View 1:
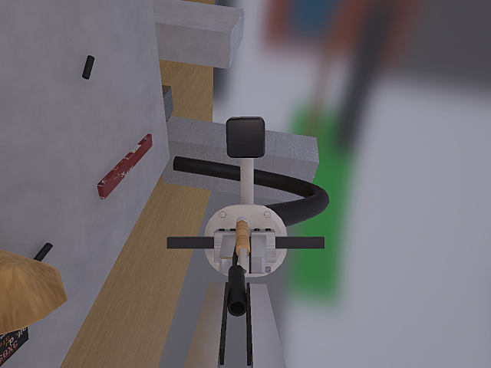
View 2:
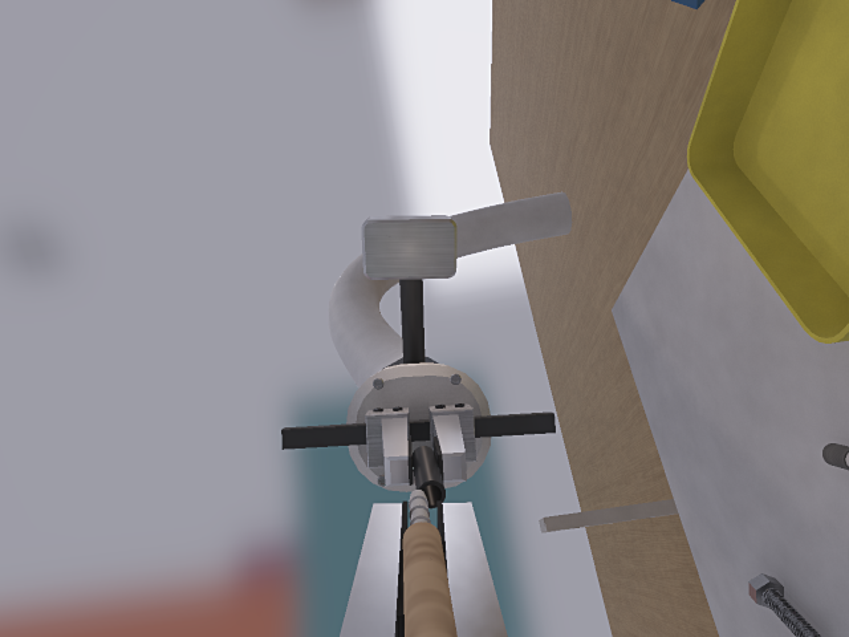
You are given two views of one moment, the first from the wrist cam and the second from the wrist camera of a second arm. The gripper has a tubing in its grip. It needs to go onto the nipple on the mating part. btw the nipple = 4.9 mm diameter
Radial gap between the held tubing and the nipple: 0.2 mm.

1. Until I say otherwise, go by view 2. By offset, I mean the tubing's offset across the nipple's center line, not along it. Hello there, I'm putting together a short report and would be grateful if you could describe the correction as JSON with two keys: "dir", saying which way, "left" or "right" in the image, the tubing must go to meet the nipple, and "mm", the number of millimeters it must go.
{"dir": "left", "mm": 3.5}

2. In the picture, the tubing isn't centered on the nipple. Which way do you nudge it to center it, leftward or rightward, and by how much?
Leftward, 3.5 mm

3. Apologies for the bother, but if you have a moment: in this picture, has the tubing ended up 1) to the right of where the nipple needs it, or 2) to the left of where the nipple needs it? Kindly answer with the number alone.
1
